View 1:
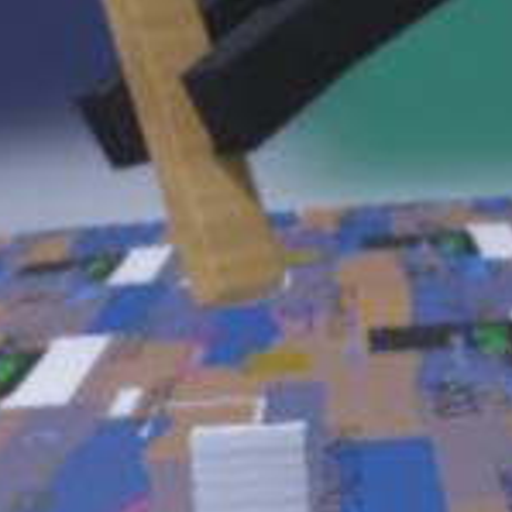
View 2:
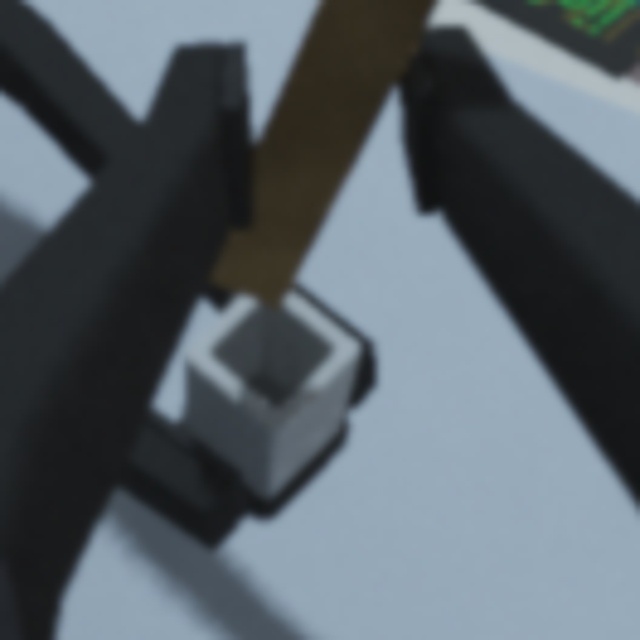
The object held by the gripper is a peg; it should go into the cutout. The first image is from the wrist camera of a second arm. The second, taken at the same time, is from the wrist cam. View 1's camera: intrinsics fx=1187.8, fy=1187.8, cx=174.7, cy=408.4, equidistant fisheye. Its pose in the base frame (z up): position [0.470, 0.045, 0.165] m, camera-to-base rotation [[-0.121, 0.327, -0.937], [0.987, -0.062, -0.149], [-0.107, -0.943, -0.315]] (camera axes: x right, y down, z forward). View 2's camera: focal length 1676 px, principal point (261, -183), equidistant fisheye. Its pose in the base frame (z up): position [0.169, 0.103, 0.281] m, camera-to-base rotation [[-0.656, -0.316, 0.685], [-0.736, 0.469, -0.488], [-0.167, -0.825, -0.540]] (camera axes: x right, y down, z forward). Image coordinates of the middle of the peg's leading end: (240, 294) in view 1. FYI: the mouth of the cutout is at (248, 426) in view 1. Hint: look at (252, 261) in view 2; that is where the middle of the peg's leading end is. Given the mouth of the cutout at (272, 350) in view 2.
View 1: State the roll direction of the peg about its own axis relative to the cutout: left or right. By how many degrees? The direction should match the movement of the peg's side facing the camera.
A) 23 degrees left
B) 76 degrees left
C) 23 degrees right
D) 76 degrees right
C
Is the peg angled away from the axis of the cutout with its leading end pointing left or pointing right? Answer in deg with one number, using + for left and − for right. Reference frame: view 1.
-13
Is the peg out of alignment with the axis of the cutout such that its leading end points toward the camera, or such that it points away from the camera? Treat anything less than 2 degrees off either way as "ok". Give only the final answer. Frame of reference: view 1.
toward
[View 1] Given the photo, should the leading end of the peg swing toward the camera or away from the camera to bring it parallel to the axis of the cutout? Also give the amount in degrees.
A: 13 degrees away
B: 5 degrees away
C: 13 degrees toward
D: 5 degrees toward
B
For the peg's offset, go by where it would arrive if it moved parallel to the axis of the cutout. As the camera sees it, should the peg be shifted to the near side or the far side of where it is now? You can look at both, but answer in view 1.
the far side
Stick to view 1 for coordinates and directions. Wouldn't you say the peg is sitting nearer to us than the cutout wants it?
Yes
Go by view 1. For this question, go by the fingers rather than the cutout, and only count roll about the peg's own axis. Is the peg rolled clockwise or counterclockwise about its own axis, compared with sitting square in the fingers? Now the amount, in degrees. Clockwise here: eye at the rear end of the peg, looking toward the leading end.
clockwise, 20 degrees
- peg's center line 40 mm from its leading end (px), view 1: (167, 60)
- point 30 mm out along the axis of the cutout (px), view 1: (236, 236)
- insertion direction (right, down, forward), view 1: [0.06, 1.00, 0.00]
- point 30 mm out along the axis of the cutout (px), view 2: (286, 249)
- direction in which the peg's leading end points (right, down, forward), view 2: [-0.26, 0.74, 0.63]
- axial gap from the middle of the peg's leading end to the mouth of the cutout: 20.3 mm
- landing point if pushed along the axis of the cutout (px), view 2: (245, 328)
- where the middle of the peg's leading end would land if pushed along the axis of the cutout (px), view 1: (249, 426)
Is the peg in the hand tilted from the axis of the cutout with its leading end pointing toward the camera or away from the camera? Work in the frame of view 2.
toward
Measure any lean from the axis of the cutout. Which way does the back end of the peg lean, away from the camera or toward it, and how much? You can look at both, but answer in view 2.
Away from the camera, 8 degrees.
